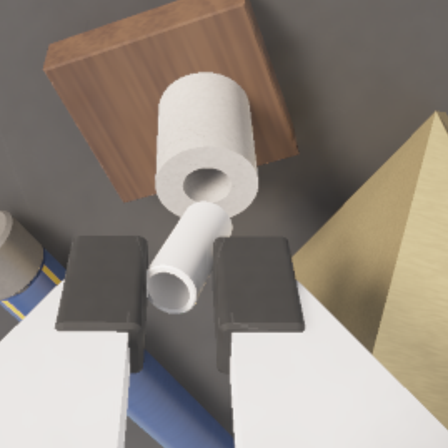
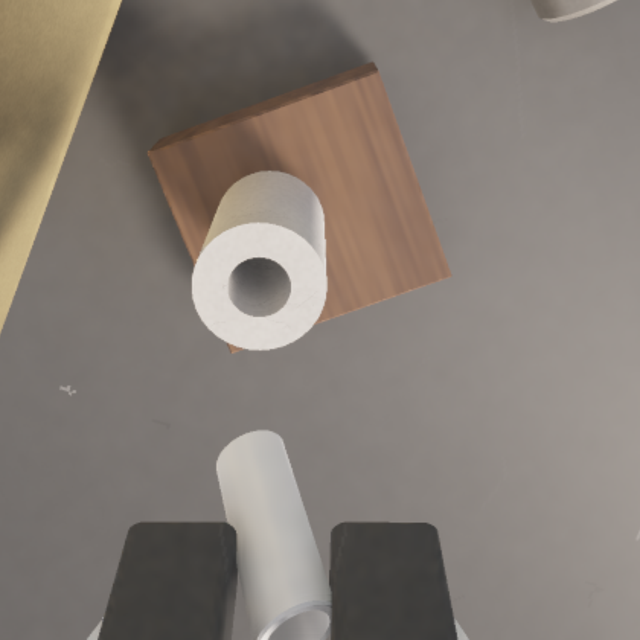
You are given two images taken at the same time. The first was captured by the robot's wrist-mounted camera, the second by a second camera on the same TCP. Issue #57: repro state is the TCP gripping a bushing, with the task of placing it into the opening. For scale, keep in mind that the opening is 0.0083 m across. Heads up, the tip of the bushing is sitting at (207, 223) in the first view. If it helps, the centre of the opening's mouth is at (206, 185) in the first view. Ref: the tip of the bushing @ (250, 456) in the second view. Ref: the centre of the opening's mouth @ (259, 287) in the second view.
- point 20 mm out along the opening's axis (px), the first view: (210, 278)
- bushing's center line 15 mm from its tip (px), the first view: (172, 284)
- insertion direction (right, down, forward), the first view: [0.00, -0.65, 0.76]
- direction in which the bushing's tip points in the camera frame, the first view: [0.33, -0.43, 0.84]
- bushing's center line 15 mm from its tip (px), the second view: (293, 617)
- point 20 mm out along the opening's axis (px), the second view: (242, 386)
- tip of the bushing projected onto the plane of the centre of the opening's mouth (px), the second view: (263, 354)
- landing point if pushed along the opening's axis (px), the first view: (204, 143)
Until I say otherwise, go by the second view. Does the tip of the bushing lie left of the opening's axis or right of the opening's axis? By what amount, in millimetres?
right, 1.9 mm
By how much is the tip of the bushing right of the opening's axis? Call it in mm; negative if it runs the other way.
1.9
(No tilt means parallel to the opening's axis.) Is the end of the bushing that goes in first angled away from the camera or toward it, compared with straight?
toward
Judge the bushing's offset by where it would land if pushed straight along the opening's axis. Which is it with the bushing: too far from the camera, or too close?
Too far from the camera, 9.2 mm.
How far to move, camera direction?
9.2 mm toward the camera.
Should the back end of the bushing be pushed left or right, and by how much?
Left, 21°
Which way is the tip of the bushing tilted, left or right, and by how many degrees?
Left, 21 degrees
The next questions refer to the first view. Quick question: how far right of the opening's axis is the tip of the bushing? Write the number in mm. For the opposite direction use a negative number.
-0.1
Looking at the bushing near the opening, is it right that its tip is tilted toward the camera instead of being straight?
No
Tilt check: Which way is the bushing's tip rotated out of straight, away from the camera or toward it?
The tip is rotated 15° away from the camera.
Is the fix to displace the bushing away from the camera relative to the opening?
Yes
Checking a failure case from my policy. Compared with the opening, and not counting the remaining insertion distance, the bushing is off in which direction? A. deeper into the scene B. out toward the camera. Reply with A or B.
B
